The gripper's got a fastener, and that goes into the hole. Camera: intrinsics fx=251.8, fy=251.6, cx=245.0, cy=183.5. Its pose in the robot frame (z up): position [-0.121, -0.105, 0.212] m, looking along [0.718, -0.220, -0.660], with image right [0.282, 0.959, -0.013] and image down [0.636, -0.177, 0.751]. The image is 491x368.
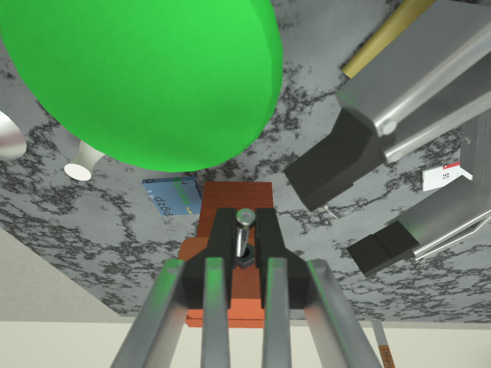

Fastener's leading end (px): (239, 251)
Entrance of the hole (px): (243, 252)
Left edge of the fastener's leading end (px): (233, 251)
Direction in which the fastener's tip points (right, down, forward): [-0.11, 0.67, 0.73]
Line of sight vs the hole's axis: 26°
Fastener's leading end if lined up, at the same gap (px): (243, 245)
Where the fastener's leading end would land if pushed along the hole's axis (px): (239, 258)
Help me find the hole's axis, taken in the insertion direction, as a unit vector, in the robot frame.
[0.96, -0.28, 0.00]
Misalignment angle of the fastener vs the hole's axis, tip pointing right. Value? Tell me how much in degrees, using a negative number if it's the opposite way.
-7
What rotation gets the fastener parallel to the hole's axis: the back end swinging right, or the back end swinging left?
Left
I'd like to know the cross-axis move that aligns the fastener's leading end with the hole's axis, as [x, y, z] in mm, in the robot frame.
[0.7, 2.3, -4.2]
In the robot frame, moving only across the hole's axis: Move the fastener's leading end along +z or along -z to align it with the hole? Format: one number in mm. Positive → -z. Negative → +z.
4.2
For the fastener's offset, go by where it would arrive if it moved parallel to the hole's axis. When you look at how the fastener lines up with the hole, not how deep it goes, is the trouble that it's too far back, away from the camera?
No
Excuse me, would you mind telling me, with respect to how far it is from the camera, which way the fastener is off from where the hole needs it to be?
Too near the camera
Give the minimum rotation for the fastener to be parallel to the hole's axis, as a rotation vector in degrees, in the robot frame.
[0, 1, 7]
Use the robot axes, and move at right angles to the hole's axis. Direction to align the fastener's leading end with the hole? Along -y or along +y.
+y
